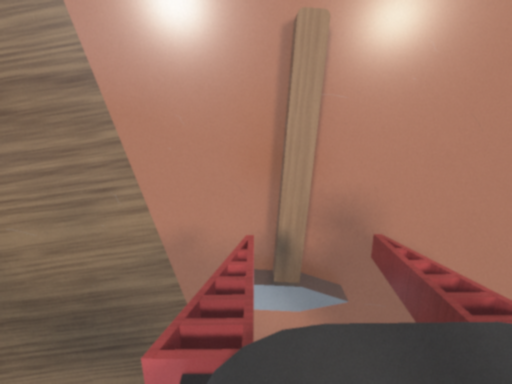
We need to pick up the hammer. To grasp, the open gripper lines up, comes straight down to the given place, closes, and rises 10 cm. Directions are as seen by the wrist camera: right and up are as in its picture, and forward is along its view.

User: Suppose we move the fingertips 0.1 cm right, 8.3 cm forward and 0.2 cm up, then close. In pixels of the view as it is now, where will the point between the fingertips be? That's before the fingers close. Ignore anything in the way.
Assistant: (293, 224)

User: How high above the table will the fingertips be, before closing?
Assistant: 0.4 cm

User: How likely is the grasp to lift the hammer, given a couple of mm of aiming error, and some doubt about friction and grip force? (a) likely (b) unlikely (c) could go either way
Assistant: a

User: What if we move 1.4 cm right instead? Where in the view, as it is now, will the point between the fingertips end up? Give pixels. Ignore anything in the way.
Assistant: (341, 246)

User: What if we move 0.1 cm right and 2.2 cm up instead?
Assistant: (314, 203)

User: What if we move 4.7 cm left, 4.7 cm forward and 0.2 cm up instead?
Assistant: (229, 229)

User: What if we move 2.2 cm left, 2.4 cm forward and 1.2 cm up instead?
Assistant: (268, 217)
